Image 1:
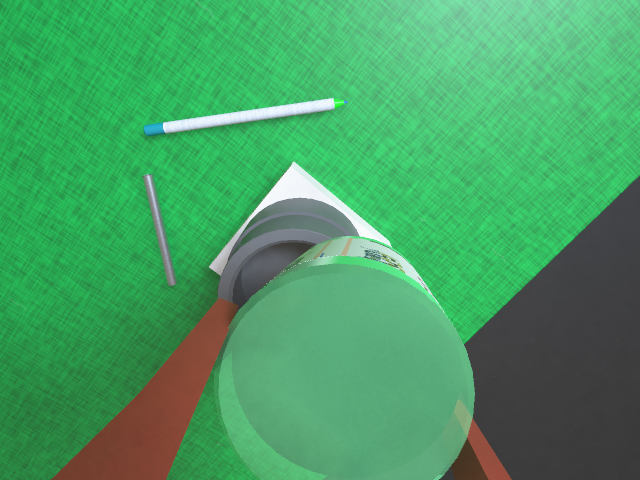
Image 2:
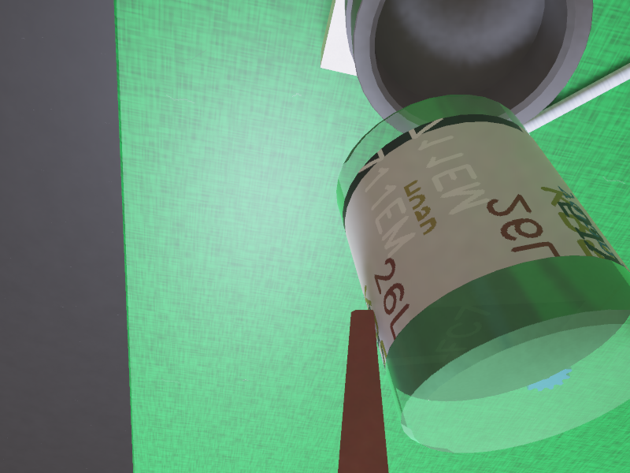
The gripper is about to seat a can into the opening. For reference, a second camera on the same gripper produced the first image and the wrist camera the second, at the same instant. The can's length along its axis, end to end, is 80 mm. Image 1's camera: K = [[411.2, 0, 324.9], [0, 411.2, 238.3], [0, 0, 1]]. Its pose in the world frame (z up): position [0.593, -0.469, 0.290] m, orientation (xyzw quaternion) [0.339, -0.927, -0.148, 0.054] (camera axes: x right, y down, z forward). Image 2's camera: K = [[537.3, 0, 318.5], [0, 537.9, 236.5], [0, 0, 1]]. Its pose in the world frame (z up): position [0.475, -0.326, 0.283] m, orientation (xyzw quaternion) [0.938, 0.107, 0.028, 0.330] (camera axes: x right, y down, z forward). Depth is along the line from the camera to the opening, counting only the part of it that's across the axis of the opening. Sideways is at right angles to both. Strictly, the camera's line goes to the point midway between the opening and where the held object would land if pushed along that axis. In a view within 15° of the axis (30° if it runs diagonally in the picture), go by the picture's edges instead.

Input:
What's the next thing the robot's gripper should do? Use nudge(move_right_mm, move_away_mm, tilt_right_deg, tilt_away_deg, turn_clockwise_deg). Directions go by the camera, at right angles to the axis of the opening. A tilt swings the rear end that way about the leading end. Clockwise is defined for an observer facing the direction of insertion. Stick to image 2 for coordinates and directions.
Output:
nudge(28.6, -18.6, -6, -13, 0)
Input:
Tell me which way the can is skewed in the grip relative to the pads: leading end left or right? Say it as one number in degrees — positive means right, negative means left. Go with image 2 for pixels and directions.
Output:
-11
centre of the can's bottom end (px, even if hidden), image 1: [352, 309]
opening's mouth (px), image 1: [294, 302]
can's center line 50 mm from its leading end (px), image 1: [345, 351]
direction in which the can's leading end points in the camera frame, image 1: [0.10, -0.09, 0.99]
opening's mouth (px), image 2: [470, 42]
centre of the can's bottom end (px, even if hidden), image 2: [429, 175]
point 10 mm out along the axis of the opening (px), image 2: [475, 52]
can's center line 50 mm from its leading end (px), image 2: [487, 295]
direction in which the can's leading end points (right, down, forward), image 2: [-0.17, -0.72, 0.67]
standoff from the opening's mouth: 42.9 mm
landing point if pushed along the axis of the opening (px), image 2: [414, 117]
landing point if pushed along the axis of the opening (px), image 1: [347, 271]
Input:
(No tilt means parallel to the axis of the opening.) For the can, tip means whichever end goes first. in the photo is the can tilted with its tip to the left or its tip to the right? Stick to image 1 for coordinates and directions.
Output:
right
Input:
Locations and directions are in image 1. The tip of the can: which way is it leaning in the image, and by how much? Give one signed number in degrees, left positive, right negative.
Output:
-6°
